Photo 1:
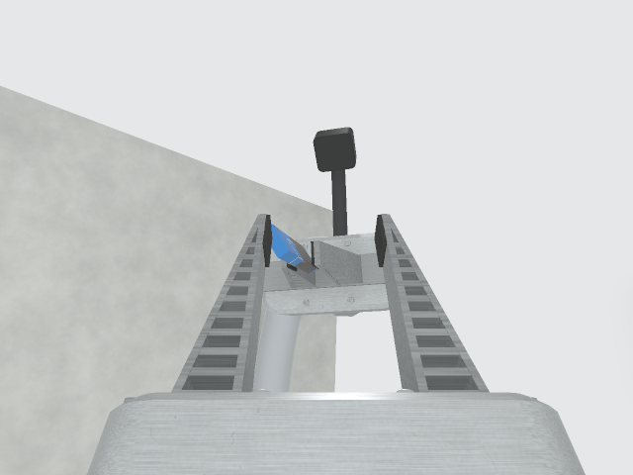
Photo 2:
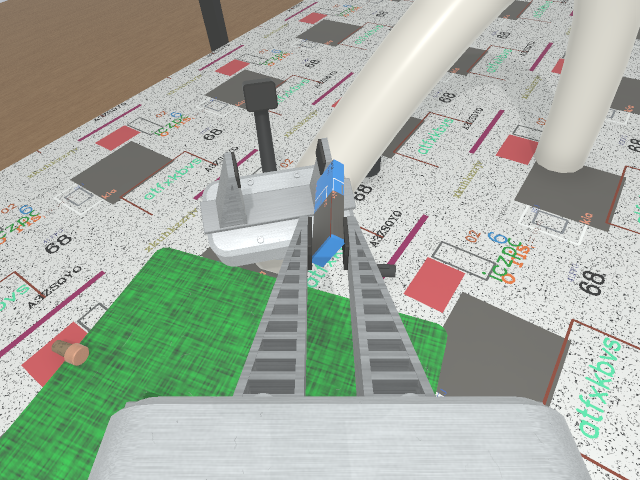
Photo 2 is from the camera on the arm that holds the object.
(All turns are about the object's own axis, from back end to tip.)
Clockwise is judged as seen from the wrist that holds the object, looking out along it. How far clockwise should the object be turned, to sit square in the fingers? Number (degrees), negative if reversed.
-30

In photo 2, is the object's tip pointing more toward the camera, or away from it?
Away

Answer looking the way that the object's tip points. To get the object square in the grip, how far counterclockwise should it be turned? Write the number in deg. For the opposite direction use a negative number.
30
